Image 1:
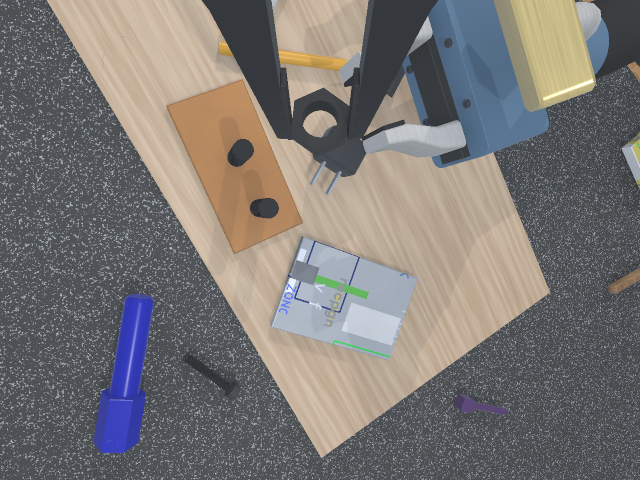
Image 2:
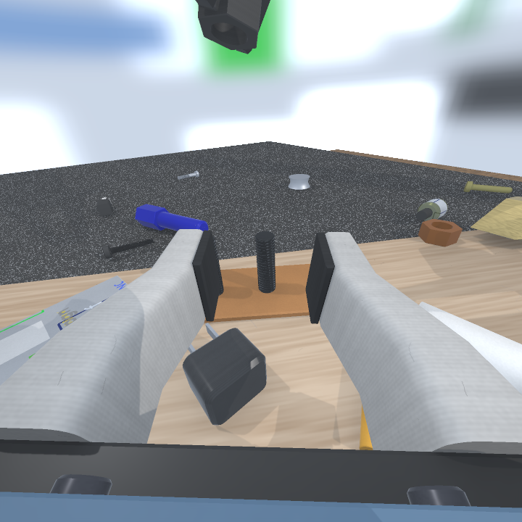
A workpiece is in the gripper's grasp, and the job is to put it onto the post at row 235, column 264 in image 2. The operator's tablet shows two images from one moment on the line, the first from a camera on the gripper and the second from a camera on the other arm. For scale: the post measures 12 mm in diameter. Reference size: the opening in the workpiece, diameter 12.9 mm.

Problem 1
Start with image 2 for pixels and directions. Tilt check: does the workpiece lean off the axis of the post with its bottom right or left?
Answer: Left
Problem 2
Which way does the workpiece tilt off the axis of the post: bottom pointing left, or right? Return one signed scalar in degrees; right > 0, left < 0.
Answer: -12
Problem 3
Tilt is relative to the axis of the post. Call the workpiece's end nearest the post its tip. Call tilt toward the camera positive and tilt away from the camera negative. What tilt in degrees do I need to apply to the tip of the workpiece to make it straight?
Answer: -13°
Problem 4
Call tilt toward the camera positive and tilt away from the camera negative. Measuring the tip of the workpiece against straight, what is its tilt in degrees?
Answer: +13°
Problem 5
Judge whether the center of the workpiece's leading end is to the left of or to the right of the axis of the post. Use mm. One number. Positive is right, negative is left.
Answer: -9.6
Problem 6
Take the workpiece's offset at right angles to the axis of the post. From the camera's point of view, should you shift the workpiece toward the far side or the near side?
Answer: The far side
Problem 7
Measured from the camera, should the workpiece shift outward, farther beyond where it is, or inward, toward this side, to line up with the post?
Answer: Outward
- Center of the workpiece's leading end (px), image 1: [320, 127]
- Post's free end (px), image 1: [243, 149]
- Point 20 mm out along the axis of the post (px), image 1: [248, 144]
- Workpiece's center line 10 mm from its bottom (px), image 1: [320, 119]
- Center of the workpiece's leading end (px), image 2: [229, 34]
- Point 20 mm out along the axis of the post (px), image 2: [263, 202]
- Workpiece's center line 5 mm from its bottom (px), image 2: [230, 16]
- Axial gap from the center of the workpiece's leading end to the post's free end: 85.4 mm
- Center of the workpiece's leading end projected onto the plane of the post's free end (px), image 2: [248, 249]
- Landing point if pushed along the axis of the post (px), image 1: [276, 155]
